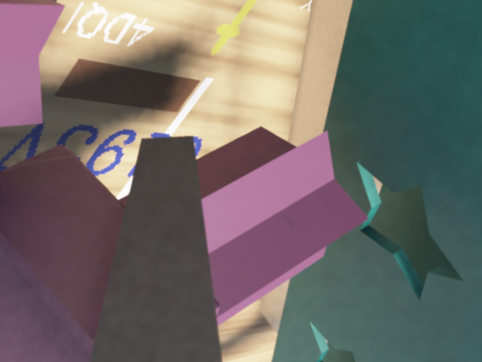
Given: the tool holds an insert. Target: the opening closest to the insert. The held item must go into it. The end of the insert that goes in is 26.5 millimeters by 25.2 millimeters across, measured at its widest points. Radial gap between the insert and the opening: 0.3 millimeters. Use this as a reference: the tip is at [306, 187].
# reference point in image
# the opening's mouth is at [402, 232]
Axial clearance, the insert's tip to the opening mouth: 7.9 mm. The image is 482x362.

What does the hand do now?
Swing the insert's tail end 15° away from the camera, pivoting on its tip. Twist it 3° clockwise, as seen from its tail end. Move the insert 15.0 mm down in the image and 6.9 mm towards the camera. Then guide it straight in.
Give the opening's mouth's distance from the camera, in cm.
15.6 cm
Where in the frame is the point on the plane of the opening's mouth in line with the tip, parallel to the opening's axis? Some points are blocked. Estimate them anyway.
[341, 167]
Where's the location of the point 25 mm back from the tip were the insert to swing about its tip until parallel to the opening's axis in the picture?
[188, 252]
